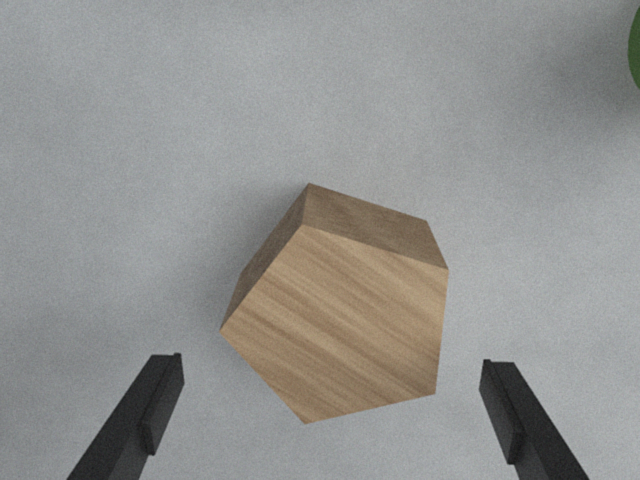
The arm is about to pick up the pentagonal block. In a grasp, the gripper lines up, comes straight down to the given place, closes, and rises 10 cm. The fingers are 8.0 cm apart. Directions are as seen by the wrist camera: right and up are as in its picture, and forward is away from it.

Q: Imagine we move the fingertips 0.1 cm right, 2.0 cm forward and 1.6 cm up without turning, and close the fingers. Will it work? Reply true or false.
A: true

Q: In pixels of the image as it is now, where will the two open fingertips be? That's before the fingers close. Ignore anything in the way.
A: [202, 300] and [463, 305]
